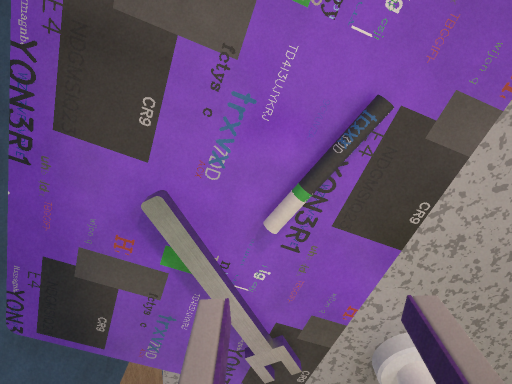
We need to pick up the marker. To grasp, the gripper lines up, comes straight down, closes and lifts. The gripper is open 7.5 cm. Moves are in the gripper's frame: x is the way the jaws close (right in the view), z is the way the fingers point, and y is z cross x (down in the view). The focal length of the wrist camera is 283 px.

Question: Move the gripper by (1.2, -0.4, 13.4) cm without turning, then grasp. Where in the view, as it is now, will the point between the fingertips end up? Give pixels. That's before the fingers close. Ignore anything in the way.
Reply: (301, 181)

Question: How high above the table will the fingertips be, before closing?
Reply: 0.6 cm

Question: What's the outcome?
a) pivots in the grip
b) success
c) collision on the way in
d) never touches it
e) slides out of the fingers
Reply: b

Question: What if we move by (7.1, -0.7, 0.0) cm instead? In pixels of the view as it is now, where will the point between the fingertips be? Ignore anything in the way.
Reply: (486, 294)

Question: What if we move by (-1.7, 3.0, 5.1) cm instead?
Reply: (271, 280)

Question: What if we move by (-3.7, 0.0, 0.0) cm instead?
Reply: (232, 310)

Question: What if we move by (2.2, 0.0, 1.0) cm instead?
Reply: (360, 291)
